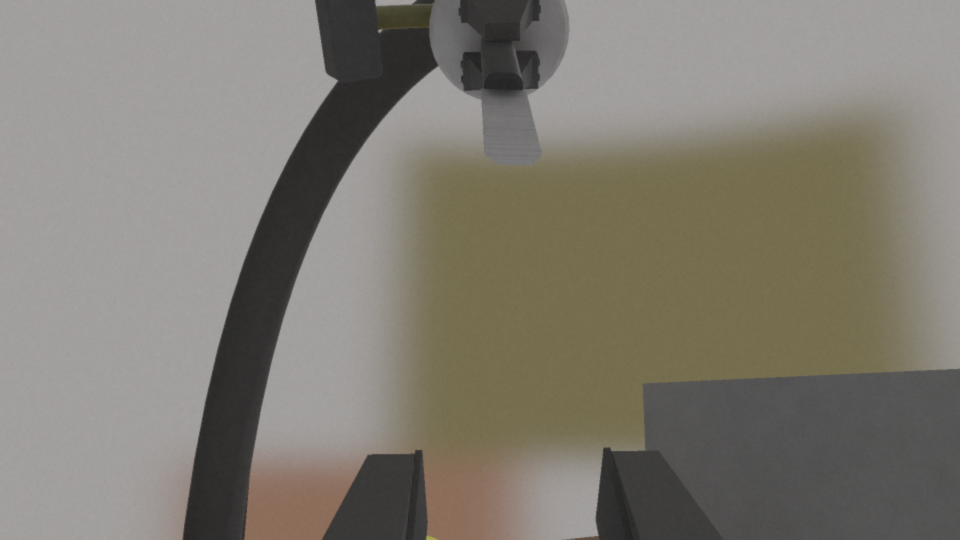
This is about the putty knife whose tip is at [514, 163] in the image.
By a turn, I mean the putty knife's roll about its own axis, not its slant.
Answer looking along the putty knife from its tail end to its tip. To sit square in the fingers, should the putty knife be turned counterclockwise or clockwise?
clockwise

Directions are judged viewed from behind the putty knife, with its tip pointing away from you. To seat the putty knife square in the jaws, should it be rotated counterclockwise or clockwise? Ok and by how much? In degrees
4.2° clockwise

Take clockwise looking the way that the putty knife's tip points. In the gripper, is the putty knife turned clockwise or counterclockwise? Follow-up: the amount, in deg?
4.2° counterclockwise
